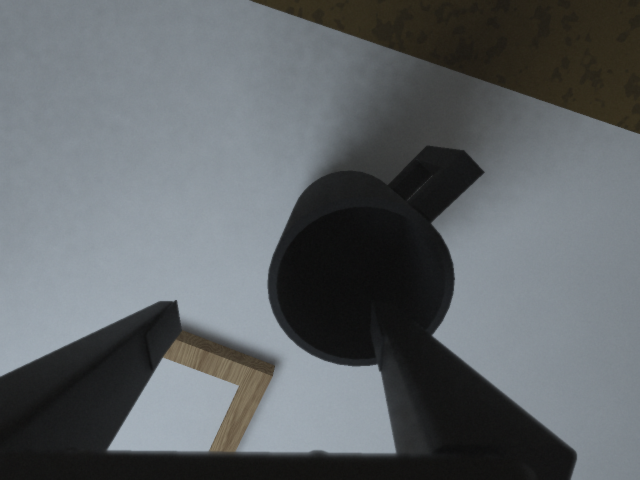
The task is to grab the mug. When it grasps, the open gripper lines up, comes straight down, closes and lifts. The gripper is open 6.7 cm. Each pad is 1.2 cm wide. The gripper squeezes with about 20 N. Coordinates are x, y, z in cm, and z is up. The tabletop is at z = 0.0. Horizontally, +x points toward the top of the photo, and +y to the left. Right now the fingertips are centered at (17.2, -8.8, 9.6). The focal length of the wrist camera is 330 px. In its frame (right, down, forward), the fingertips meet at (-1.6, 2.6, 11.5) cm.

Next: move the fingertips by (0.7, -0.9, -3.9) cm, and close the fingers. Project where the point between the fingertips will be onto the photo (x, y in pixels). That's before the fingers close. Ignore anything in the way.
(305, 257)

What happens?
It's held firmly, and lifts cleanly.

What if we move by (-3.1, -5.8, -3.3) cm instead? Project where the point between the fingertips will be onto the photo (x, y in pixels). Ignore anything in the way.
(411, 336)

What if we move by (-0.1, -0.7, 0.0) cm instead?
(295, 319)

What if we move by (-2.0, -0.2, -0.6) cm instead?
(285, 352)

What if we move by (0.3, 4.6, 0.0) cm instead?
(143, 305)

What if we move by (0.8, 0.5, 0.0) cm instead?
(260, 295)

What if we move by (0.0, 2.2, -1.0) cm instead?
(220, 300)

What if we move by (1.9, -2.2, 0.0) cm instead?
(338, 265)

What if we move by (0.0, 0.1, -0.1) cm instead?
(271, 314)
